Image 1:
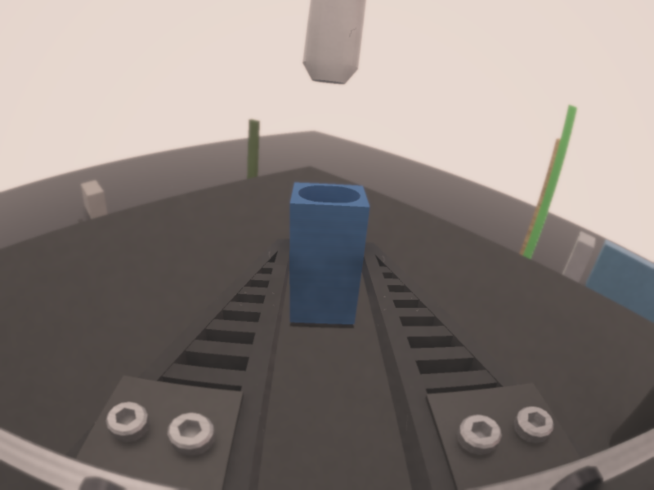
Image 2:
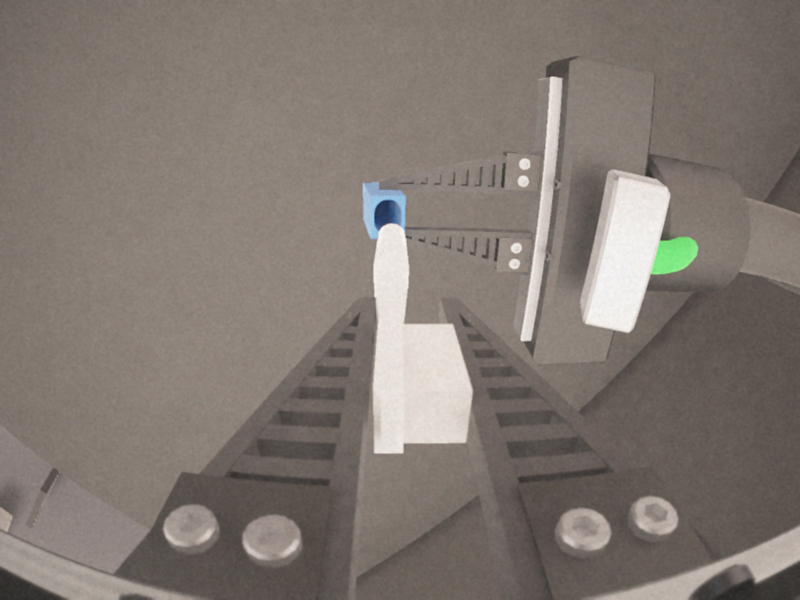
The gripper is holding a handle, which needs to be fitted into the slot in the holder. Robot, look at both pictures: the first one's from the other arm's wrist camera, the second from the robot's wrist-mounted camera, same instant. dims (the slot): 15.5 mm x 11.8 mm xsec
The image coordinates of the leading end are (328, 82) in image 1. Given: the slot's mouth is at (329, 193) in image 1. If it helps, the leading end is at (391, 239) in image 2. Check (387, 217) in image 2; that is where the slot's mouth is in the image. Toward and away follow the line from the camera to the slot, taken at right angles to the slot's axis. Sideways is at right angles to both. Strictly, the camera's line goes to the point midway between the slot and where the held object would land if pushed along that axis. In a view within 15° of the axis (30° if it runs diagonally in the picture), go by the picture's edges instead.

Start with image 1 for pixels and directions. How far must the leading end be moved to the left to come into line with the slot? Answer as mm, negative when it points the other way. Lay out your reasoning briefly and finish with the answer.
Leading end at (328, 82), slot at (329, 193)
Gap along the axis ≈ 27.2 mm
Pushed straight in, it lands at (322, 190)
Its miss has a component of 7.3 px to the left
Scale that way ≈ 3.99 px/mm
Offset = 7.3 / 3.99 = 1.8 mm
=> -1.8
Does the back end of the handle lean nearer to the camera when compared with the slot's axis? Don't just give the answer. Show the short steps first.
If it were straight, the handle would be seen about 88° from end-on
It's seen about 97° from end-on
Its back end leans 97 - 88 = 9° further from the camera, so its leading end points nearer to the camera
=> no
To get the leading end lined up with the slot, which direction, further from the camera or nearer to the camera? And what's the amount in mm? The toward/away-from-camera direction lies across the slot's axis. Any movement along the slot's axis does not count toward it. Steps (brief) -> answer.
Image 1: leading end at (328, 82), slot at (329, 193)
Image 2: leading end at (391, 239), slot at (387, 217)
Let g be the gap along the axis, d the offset away from image 1's camera, and s the offset to the right in image 1
s ≈ -1.8 mm
In image 1 it looks 26.3 mm out along the axis: 0.94 g + 0.35 d = 26.3
In image 2 it looks -3.0 mm across the axis (right is positive): -0.84 d + 0.54 s = -3.0
Solving: g = 27.1 mm, d = 2.4 mm
=> nearer, 2.4 mm
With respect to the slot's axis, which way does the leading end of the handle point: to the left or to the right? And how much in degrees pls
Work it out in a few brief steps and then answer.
Leading end at (328, 82)
10 mm back along its center line: (333, 41)
If it were straight, that would be at (331, 40)
The difference has a component of 2.3 px to the right
At about 4.37 px/mm, that's 2.3 / 4.37 = 0.5 mm
Its back end leans asin(0.5 / 10) = 3° that way, so its leading end points to the left
=> left, 3 degrees
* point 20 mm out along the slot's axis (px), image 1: (334, 113)
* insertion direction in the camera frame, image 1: [-0.06, 0.87, 0.49]
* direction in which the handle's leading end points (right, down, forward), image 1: [-0.11, 0.93, 0.34]
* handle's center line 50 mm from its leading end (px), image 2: (390, 285)
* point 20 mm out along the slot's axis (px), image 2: (395, 229)
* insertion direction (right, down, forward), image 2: [-0.17, -0.42, 0.89]
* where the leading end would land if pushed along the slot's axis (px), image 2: (382, 221)
